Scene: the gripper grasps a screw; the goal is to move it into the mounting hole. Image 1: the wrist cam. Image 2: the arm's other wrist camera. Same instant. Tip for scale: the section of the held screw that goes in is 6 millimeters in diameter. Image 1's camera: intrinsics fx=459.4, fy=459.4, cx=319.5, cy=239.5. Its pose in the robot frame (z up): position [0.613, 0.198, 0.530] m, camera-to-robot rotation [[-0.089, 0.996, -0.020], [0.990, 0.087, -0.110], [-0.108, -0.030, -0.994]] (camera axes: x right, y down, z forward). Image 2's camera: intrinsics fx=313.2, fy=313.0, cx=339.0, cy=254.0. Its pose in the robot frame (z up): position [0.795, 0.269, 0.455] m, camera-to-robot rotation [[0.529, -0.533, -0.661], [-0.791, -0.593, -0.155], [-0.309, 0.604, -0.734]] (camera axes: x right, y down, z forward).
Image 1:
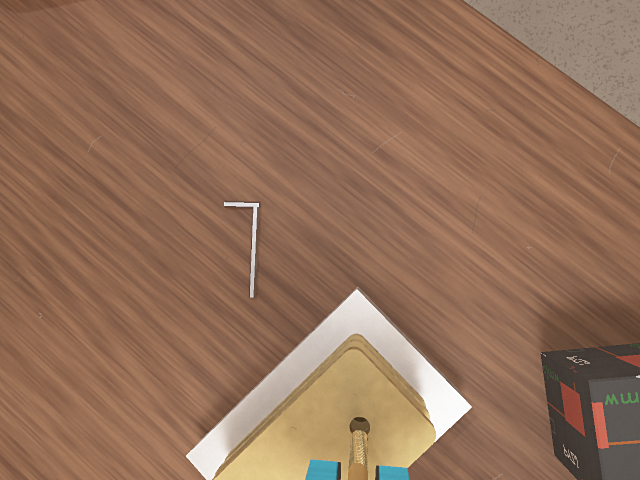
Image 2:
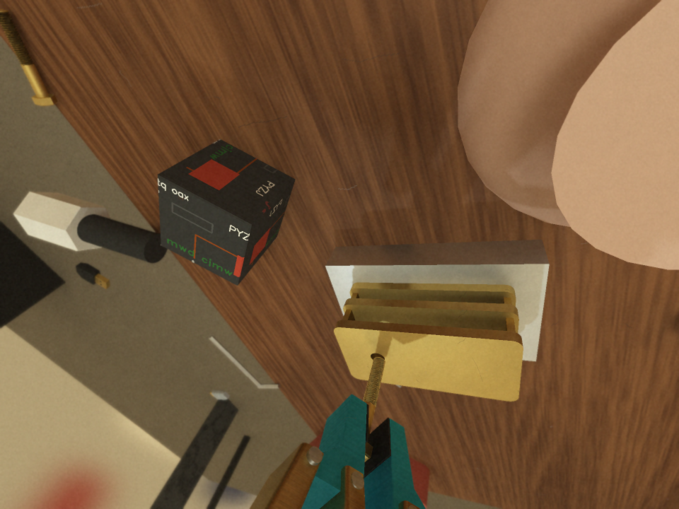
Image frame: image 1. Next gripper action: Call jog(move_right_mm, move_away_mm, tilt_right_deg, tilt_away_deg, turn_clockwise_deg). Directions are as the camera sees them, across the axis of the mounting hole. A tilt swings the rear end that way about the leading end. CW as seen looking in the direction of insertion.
jog(-0.1, -2.7, 0, -2, 0)
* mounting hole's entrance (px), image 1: (359, 427)
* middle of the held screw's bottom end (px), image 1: (359, 437)
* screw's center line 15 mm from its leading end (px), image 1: (358, 458)
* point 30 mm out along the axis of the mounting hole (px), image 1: (357, 466)
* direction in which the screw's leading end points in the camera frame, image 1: [0.10, -0.01, 0.99]
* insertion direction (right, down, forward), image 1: [0.11, 0.03, 0.99]
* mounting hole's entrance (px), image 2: (377, 357)
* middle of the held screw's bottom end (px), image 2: (379, 360)
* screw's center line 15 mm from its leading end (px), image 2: (373, 388)
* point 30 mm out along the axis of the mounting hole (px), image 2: (362, 417)
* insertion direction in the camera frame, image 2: [0.31, -0.60, 0.73]
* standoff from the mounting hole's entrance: 2.6 mm
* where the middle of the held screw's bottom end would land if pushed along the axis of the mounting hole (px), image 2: (380, 355)
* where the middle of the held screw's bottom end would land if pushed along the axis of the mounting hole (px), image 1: (359, 435)
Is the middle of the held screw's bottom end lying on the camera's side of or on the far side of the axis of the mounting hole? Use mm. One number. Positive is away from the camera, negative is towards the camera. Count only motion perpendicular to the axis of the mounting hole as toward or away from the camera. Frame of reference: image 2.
-2.4
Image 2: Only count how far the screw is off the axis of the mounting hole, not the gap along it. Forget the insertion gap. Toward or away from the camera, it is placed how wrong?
Too much toward the camera
